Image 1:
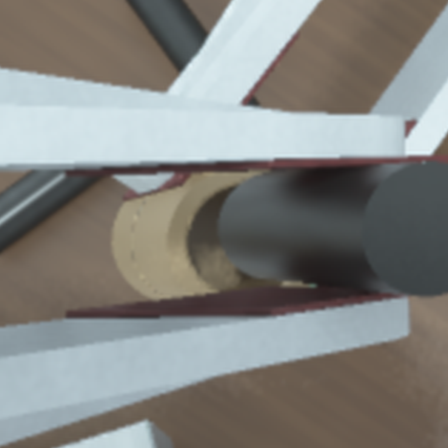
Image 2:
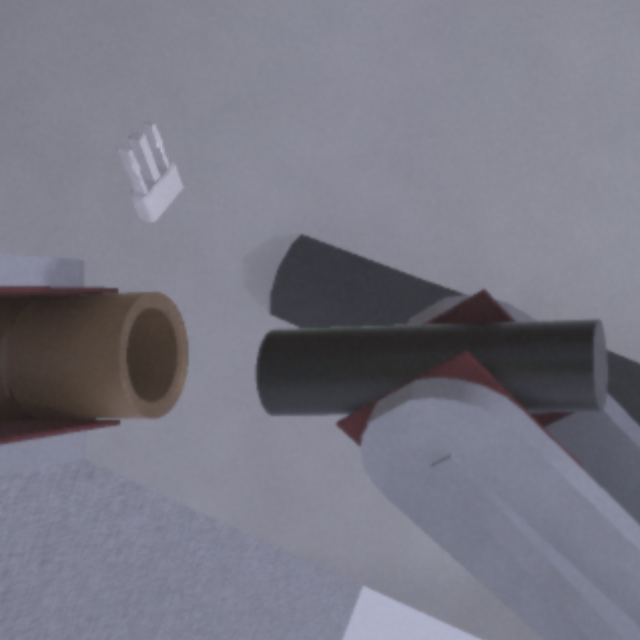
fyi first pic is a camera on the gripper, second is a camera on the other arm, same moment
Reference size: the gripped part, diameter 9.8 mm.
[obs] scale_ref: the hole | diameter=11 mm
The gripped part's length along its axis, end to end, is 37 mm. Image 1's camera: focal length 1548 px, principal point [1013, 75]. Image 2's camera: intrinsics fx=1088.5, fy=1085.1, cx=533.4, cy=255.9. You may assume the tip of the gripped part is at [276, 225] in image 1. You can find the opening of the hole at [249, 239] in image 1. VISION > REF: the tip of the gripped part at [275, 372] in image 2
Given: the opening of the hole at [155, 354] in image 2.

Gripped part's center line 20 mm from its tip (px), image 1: [351, 227]
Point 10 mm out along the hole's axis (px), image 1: [280, 240]
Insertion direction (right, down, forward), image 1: [-0.66, 0.07, 0.75]
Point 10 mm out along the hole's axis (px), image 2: [235, 352]
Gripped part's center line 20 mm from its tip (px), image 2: [446, 368]
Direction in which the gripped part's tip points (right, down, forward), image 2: [-0.98, 0.04, 0.21]
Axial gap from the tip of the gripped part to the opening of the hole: 15.0 mm
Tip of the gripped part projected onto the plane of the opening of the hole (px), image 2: [155, 375]
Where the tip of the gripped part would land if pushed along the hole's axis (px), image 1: [230, 224]
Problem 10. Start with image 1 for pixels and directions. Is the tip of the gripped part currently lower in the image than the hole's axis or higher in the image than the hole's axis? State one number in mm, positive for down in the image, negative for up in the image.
-1.5
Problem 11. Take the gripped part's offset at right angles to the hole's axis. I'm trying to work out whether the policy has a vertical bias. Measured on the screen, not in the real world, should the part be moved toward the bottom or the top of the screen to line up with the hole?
Bottom
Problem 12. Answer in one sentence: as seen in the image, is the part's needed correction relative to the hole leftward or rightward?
Its needed correction is rightward.
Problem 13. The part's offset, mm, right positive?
-1.8 mm
